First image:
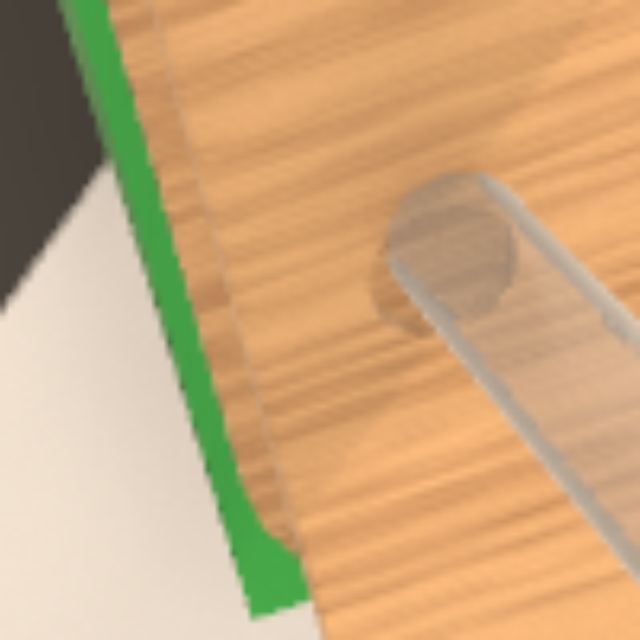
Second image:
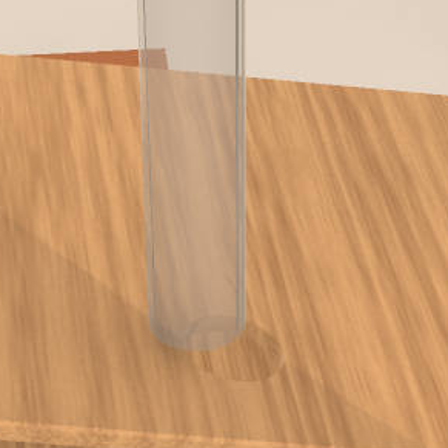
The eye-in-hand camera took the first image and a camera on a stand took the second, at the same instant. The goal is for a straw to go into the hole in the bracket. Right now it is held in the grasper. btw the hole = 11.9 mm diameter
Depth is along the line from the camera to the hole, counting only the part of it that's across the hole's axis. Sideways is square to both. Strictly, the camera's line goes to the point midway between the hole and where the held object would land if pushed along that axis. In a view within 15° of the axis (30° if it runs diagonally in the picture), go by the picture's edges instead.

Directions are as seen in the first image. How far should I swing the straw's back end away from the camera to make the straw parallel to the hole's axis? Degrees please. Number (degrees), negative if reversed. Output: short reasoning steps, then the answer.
Tip at [456, 238]
30 mm back along its center line: [585, 385]
If it were straight, that would be at [599, 467]
The difference has a component of 71.1 px towards the camera
At about 11.1 px/mm, that's 71.1 / 11.1 = 6.4 mm
Its back end leans asin(6.4 / 30) = 12° that way, so its tip points away from the camera
Final answer: 12
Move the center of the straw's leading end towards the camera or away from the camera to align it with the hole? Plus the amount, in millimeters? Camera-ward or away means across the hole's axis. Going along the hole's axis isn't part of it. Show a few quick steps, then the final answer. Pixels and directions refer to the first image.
The first image: tip at [456, 238], hole at [443, 271]
The second image: tip at [196, 320], hole at [232, 348]
Let g be the gap along the axis, d the offset away from the first image's camera, and s the offset to the right in the first image
s ≈ 2.1 mm
In the first image it looks -1.6 mm out along the axis: 0.62 g + 0.79 d - 0.01 s = -1.6
In the second image it looks -4.7 mm across the axis (right is positive): 0.83 d - 0.56 s = -4.7
Solving: g = 2.9 mm, d = -4.2 mm
Final answer: 4.2 mm away
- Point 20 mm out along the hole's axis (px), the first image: [532, 417]
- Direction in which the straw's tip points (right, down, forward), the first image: [-0.06, -0.39, 0.92]
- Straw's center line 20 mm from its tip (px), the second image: [194, 174]
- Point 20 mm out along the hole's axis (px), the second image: [273, 204]
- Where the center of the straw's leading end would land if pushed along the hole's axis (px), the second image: [191, 339]
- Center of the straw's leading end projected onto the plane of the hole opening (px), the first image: [444, 220]
